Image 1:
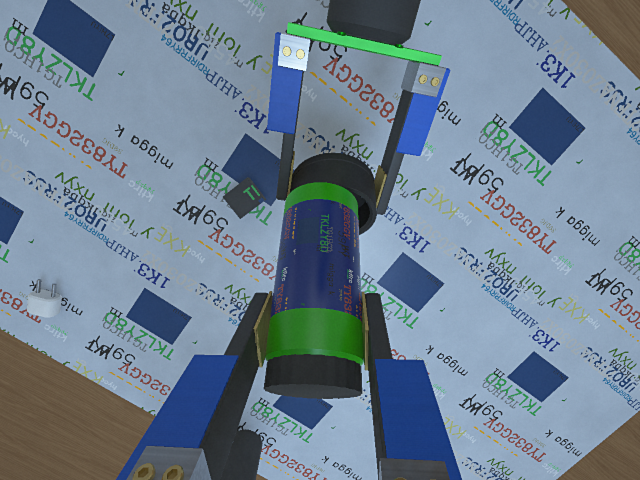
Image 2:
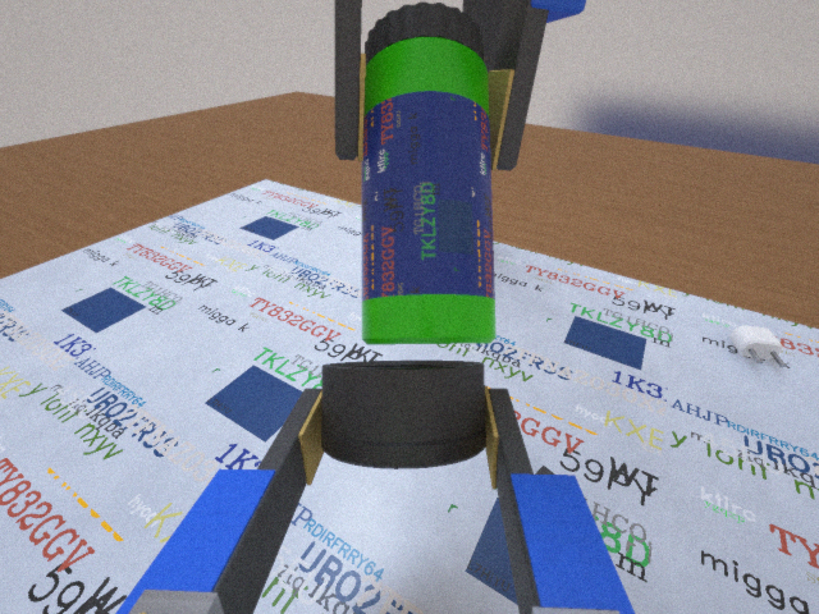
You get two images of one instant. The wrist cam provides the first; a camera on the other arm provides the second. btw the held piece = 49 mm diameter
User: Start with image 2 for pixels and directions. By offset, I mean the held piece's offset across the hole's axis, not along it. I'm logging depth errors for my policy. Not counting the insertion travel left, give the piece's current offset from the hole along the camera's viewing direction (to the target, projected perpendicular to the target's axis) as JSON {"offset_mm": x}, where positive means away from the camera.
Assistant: {"offset_mm": -20.8}

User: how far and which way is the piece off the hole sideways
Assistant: 10.0 mm right

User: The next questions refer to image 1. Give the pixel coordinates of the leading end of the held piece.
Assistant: (321, 205)

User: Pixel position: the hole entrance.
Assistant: (331, 216)

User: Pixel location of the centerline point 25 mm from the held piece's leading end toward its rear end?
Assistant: (320, 236)

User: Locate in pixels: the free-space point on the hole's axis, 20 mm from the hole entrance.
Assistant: (331, 238)

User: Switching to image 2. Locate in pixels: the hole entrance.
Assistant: (403, 363)

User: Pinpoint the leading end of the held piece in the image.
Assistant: (428, 343)

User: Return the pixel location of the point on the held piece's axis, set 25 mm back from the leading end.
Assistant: (427, 277)

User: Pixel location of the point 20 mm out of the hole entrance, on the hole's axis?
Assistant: (402, 316)

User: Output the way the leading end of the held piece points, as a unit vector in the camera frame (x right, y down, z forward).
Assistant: [0.01, 1.00, -0.09]

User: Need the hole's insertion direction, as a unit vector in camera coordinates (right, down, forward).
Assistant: [0.01, 1.00, -0.09]

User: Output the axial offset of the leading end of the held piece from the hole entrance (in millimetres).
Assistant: 8.1

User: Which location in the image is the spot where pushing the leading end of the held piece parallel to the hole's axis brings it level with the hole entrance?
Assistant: (428, 366)

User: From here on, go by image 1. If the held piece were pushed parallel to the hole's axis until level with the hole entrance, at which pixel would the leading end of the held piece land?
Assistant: (321, 196)

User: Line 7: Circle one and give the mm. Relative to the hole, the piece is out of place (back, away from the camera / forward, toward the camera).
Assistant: Forward, toward the camera, 21.8 mm

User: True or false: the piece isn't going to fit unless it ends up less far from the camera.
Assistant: False
